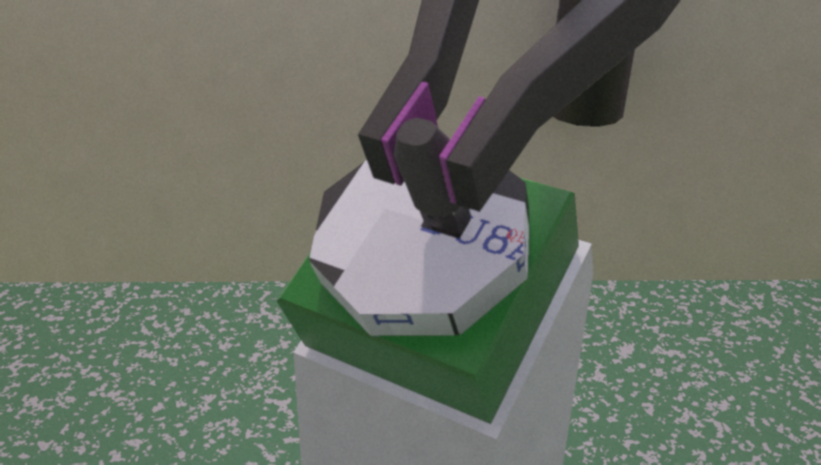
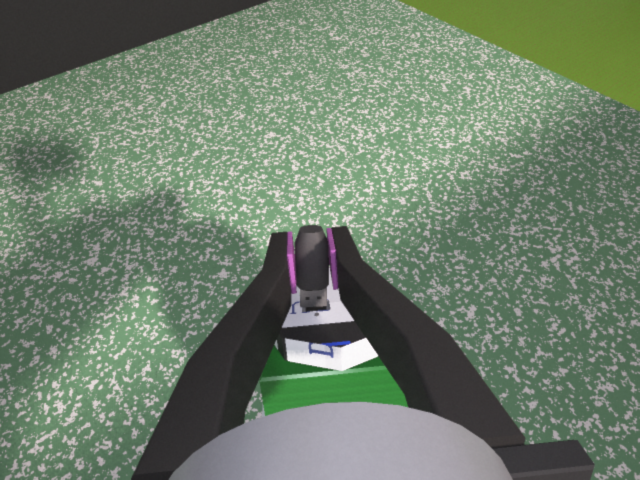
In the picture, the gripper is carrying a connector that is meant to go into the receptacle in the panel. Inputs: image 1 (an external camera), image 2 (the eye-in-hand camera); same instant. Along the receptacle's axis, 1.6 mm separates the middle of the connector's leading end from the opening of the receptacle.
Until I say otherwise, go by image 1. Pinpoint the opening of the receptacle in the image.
[445, 222]

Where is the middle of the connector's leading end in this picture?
[447, 219]

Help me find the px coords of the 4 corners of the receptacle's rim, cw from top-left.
[432, 206], [472, 218], [459, 239], [419, 226]

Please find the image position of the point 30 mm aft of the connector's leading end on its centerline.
[420, 142]

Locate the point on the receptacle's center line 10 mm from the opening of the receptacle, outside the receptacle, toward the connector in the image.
[438, 198]

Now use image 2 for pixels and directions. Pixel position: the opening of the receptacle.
[315, 305]

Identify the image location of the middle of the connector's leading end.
[313, 302]

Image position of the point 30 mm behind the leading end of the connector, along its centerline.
[311, 237]

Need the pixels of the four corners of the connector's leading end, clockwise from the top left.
[300, 299], [325, 298], [327, 306], [300, 307]

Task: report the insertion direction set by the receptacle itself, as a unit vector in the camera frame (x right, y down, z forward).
[0.06, 0.90, 0.44]

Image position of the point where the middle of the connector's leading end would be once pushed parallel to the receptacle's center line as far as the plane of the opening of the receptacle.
[313, 306]

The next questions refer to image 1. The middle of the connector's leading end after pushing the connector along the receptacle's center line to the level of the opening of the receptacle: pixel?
[448, 223]

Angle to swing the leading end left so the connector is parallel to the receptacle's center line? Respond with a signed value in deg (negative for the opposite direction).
2

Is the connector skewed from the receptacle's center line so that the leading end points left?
no

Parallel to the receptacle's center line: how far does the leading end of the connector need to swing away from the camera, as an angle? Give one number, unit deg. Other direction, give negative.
1
